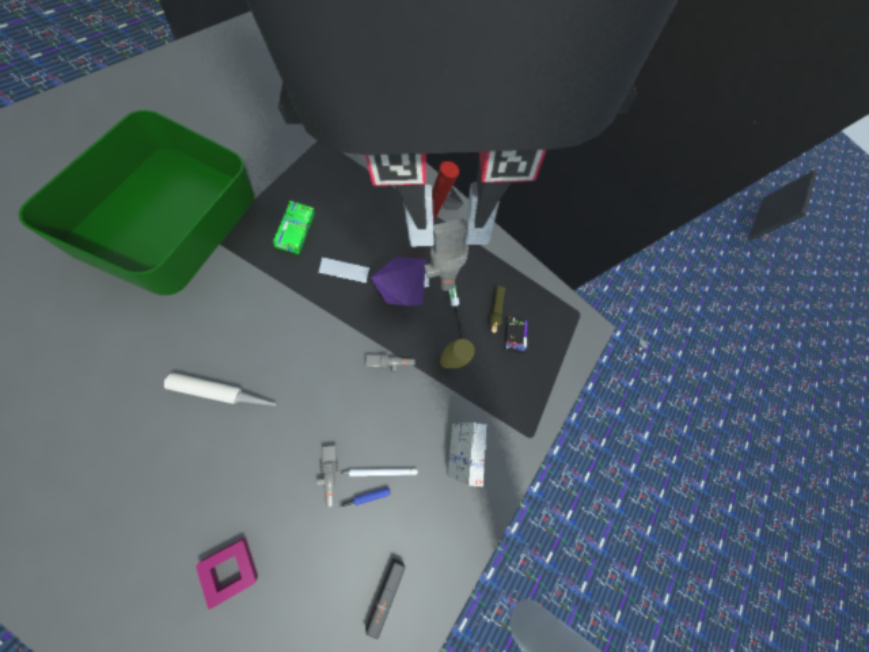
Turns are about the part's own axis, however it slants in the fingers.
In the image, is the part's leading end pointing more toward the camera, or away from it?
away
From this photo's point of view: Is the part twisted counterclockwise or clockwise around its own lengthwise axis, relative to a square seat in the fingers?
counterclockwise
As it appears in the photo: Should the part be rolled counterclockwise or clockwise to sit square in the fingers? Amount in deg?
clockwise, 14°
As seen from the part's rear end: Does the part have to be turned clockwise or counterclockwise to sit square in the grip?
clockwise
